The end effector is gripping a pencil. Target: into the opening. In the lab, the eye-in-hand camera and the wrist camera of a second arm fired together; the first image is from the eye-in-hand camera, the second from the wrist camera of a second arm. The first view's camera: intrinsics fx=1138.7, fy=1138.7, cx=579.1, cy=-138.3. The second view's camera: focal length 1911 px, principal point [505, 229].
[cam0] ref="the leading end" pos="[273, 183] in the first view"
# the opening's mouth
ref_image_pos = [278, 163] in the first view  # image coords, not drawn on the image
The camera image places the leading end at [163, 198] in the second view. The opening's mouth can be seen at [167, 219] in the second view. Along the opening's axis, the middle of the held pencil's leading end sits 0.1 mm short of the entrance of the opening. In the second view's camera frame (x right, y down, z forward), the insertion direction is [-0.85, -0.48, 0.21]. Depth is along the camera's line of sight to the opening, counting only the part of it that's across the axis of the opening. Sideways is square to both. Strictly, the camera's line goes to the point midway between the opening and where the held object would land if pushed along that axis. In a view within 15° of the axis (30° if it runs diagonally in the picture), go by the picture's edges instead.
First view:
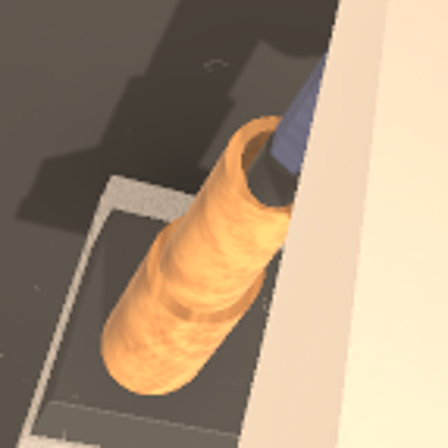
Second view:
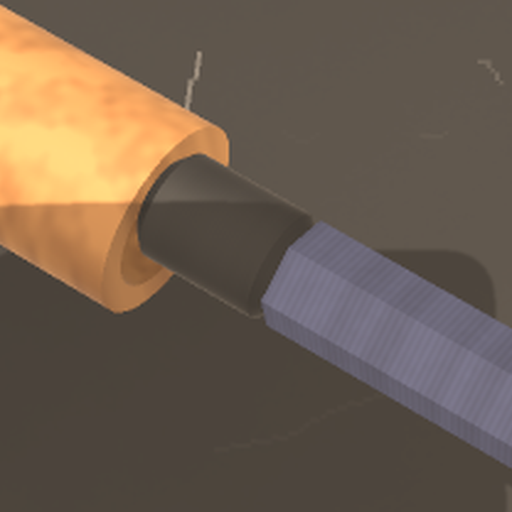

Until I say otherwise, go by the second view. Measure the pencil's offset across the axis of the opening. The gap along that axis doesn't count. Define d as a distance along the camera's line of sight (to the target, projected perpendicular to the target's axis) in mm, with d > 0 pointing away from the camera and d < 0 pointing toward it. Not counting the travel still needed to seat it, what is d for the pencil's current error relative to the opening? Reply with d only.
-3.2
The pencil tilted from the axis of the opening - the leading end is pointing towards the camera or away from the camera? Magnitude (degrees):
0°
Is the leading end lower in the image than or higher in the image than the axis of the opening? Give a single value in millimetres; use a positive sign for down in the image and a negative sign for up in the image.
-1.2
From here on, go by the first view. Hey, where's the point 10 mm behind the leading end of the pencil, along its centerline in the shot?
[295, 151]
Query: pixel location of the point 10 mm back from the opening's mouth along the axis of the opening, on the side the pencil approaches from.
[300, 131]
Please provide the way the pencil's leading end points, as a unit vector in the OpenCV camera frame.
[-0.48, 0.63, 0.61]
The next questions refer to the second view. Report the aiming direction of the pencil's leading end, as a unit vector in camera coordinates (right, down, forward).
[-0.85, -0.48, 0.21]
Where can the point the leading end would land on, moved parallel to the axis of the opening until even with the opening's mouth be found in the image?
[162, 197]
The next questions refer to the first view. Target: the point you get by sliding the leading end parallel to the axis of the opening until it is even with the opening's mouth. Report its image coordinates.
[272, 183]
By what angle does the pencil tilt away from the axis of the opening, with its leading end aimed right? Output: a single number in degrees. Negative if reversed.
0
